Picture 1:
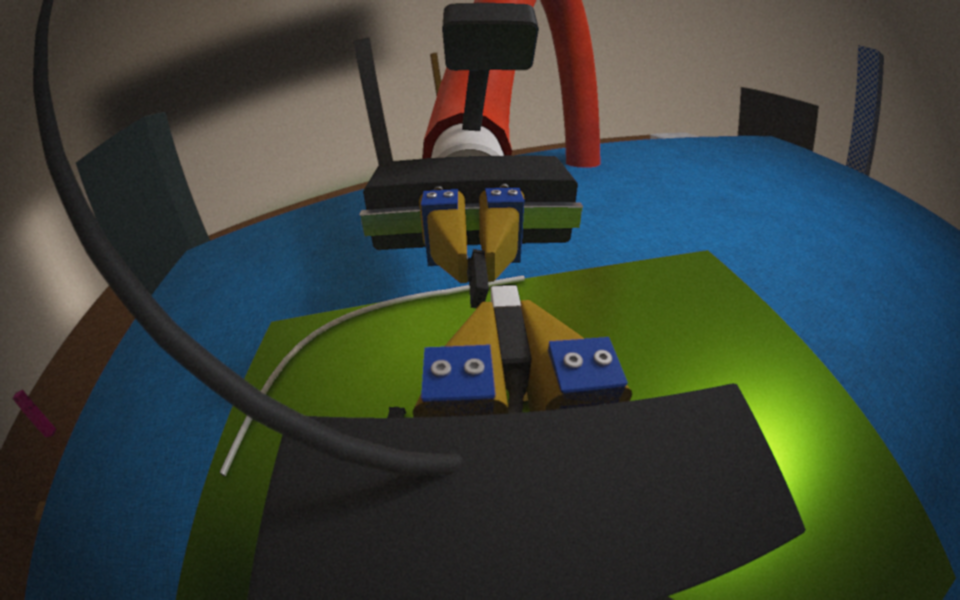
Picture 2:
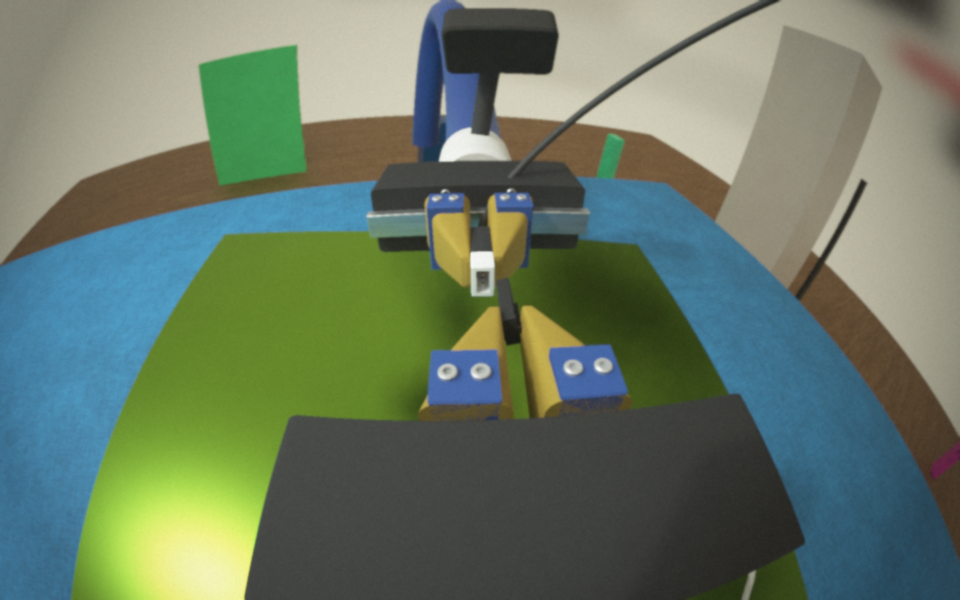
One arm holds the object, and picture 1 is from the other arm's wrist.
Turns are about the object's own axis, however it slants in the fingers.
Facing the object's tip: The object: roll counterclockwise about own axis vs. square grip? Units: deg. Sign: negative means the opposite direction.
-14
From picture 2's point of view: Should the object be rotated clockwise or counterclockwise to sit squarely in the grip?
clockwise
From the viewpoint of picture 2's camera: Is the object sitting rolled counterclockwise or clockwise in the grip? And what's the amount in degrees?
counterclockwise, 14°
